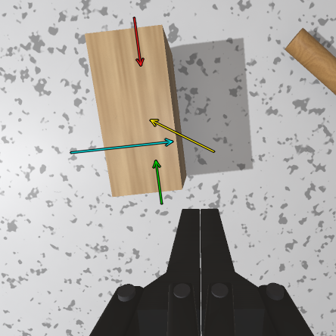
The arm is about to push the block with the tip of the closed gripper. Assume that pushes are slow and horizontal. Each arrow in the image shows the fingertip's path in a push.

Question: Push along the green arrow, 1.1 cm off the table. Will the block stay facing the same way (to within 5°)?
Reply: Yes

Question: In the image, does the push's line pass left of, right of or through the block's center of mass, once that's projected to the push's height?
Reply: Through it

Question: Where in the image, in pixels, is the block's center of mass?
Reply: [145, 118]

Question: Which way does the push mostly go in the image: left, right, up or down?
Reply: up

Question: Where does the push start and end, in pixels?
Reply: From [161, 203] to [155, 160]
